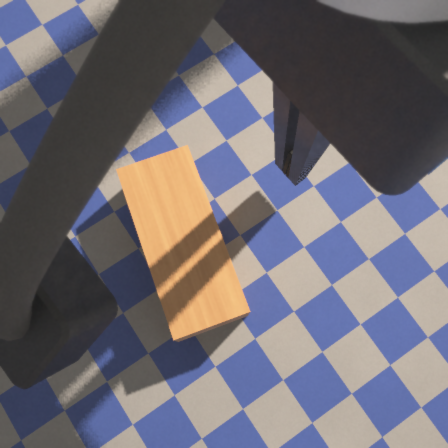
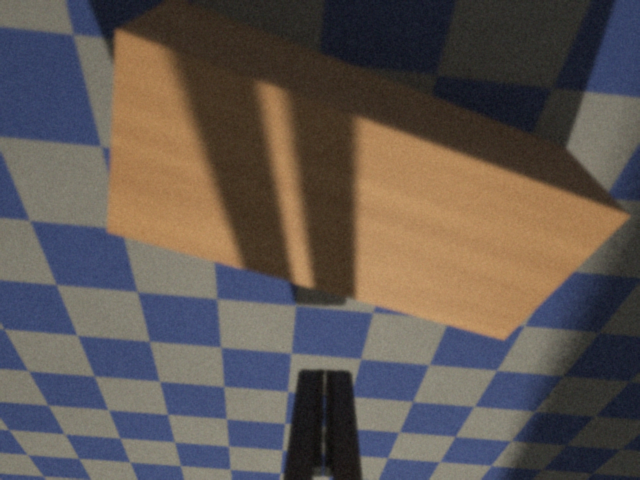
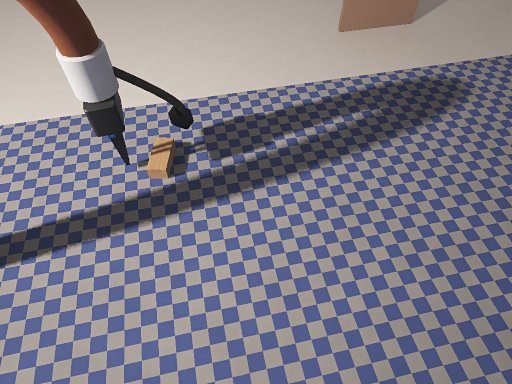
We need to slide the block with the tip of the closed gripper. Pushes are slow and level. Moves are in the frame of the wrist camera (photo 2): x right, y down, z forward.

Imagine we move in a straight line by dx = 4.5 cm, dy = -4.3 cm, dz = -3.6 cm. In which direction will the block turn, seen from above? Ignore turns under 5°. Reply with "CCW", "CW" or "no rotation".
CCW

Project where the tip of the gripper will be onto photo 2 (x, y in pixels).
[547, 220]

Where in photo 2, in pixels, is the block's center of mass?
[356, 186]
